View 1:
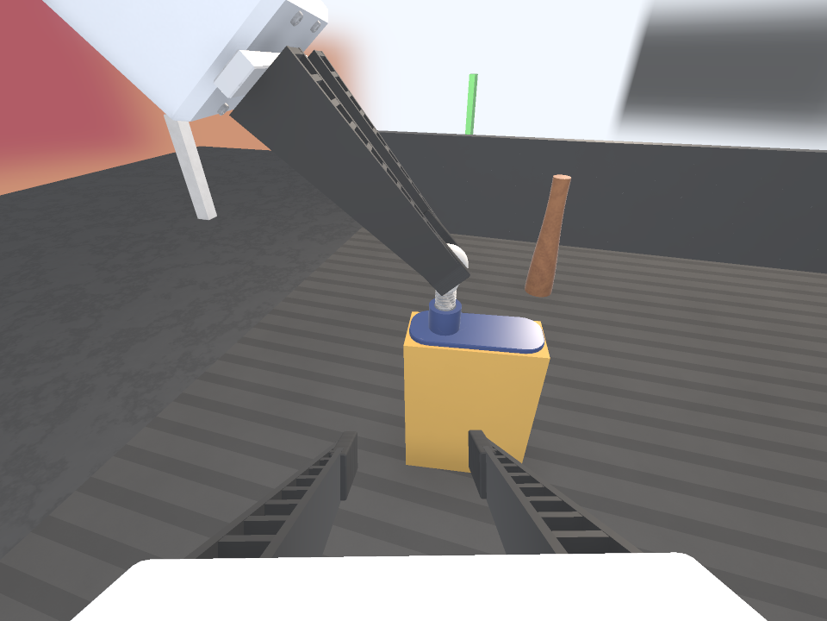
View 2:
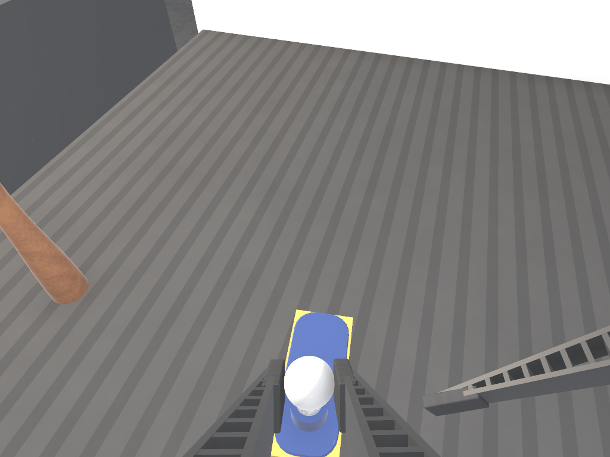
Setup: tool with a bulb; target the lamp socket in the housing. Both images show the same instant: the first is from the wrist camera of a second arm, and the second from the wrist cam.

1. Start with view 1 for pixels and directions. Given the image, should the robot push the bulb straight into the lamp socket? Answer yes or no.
Yes. It's lined up and straight, so guide it straight in.
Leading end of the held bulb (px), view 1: [445, 305]
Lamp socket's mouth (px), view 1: [445, 305]
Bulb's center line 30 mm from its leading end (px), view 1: [447, 257]
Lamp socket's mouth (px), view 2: [309, 402]
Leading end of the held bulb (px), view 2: [309, 402]
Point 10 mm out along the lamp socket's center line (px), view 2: [308, 395]
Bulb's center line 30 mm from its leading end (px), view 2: [309, 378]
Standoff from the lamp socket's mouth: 0.2 mm
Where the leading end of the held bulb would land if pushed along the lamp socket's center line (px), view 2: [309, 402]
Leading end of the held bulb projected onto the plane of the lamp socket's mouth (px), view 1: [445, 305]
